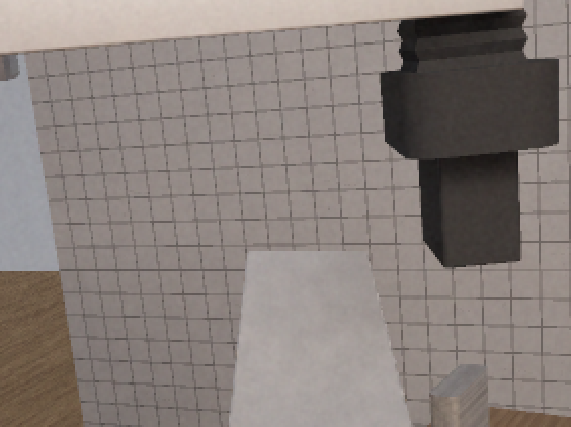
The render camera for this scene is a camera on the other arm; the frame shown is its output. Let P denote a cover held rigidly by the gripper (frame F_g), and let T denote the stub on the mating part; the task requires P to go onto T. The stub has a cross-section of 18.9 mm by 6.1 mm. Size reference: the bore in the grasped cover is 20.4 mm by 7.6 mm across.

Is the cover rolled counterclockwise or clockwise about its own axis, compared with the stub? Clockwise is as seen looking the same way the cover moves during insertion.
counterclockwise

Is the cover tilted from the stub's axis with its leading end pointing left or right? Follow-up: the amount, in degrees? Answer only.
right, 0.5 deg

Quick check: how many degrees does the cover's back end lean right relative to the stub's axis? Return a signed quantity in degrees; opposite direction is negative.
-0.5

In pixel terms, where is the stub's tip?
[459, 379]

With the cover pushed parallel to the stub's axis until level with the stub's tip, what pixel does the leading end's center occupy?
[474, 380]

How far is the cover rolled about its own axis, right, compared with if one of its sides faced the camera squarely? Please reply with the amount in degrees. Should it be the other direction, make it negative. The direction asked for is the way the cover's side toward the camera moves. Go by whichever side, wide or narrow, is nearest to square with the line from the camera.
10.3

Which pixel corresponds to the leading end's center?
[468, 249]

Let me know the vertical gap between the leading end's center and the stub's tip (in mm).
27 mm

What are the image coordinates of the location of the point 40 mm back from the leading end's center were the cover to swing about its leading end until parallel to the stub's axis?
[459, 32]

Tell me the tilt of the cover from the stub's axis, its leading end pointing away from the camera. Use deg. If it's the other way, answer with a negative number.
0.3

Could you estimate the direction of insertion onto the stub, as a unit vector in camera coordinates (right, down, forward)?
[0.09, 0.96, 0.25]

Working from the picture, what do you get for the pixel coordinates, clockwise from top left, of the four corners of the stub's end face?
[426, 394], [461, 363], [489, 365], [456, 397]

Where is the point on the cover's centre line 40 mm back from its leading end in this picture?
[458, 32]

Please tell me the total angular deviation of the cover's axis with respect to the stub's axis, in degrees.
0.6 deg
